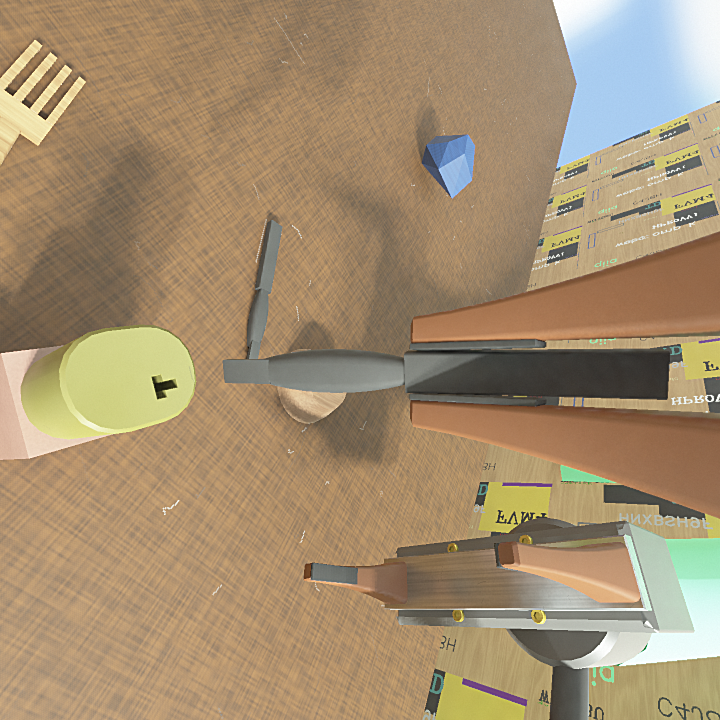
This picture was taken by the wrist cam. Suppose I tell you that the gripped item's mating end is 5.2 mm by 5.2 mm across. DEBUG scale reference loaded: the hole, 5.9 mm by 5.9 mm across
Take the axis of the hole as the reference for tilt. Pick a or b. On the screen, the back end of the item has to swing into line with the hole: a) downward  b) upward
b
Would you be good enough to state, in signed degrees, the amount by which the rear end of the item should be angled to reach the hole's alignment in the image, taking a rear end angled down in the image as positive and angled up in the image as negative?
-12°
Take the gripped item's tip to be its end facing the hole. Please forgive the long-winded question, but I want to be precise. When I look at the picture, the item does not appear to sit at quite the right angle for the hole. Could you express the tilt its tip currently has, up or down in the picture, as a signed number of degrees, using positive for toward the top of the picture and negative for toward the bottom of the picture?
+12°
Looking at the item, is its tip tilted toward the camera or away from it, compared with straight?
toward
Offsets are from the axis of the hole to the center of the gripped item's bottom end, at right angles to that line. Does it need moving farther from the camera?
No.
